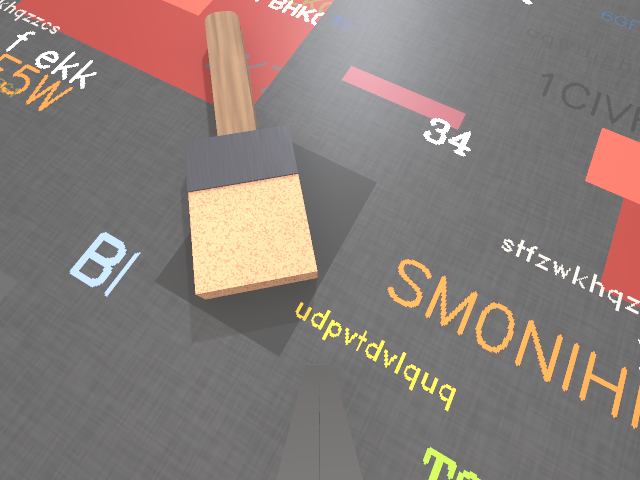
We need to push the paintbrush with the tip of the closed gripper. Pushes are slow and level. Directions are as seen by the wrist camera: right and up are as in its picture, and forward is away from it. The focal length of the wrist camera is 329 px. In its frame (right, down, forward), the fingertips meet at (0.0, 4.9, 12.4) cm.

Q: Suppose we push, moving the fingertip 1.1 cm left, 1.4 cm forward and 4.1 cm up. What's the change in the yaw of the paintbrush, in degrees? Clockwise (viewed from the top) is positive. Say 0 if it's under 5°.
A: 0
